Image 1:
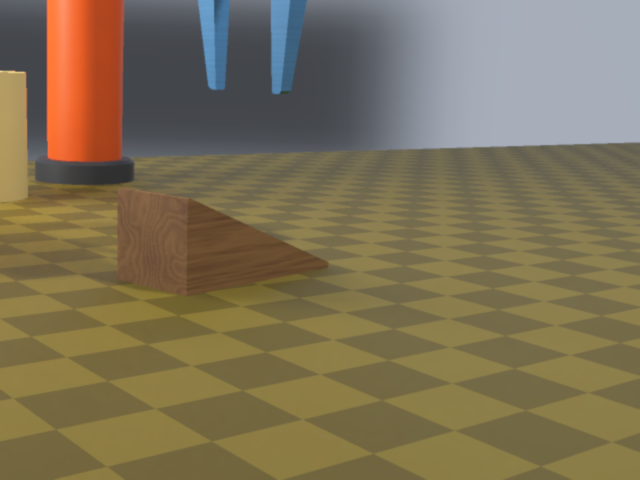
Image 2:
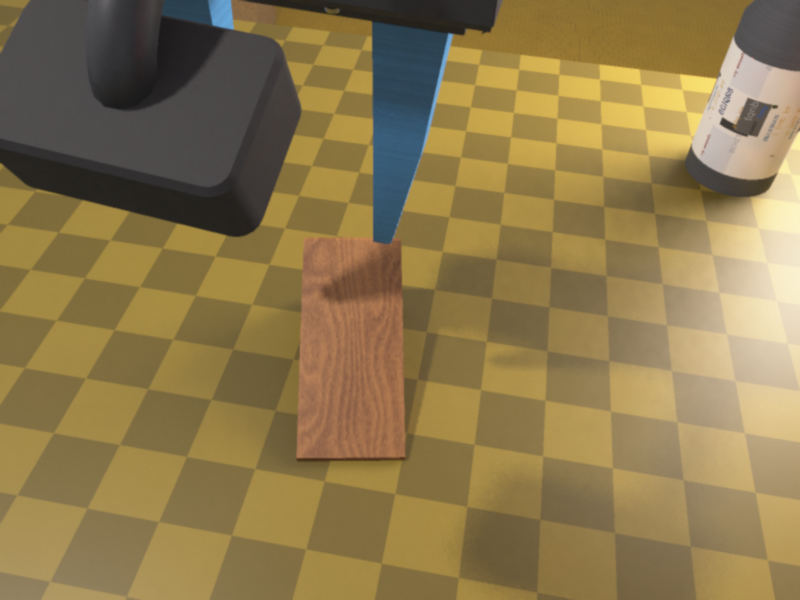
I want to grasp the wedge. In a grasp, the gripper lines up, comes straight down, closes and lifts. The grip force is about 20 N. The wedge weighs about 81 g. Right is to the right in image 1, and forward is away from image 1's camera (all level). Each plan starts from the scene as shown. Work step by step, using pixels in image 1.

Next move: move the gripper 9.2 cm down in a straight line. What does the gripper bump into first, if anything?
Path of the gripper's tip: (247, 91) to (243, 273)
Height above the table: 9.6 cm to 0.3 cm
After 7.1 cm, a finger hits the wedge at (214, 224).
Answer: The wedge

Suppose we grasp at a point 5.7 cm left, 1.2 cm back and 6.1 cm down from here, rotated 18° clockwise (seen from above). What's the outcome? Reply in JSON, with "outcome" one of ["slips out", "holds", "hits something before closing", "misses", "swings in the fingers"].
Open fingertips: (123, 204) and (133, 221)
Their height above the table: 3.4 cm
Way in: clear.
The fingers overlap it by 1.2 cm from their tips.
They meet a corner or a slope.
That's too steep for friction to hold.
Answer: {"outcome": "slips out"}
